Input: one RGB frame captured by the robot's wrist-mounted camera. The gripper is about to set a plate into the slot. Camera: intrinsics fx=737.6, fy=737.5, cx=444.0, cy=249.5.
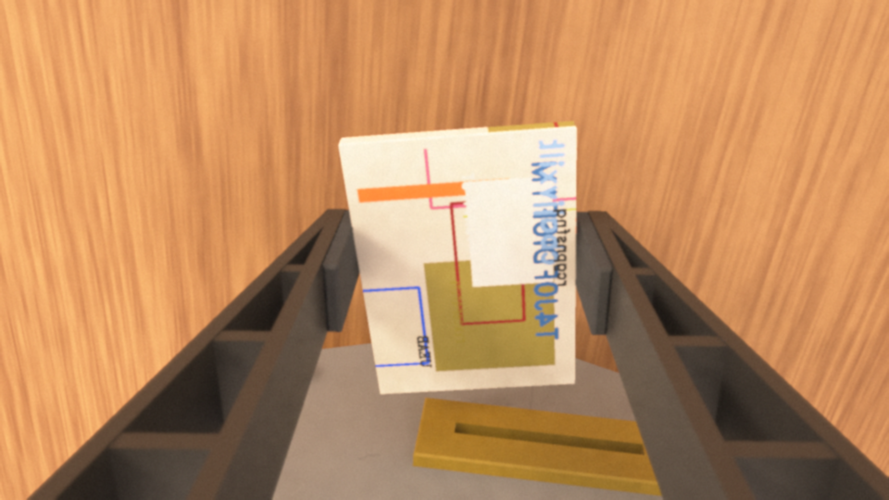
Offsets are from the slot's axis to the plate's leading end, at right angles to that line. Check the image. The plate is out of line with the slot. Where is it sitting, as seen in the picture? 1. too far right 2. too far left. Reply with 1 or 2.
2
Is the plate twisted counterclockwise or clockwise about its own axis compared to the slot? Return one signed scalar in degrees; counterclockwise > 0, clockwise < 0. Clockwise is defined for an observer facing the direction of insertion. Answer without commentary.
5
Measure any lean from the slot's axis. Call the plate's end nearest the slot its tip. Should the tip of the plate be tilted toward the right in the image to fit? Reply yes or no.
no
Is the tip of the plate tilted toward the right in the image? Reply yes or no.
yes
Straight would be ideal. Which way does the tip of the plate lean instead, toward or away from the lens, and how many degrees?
Away from the lens, 4°
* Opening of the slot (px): (548, 438)
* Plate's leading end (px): (476, 384)
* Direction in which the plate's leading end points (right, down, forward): [0.08, 0.86, 0.50]
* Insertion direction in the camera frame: [-0.05, 0.88, 0.46]
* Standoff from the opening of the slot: 11.1 mm
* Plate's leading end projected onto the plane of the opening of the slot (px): (472, 431)
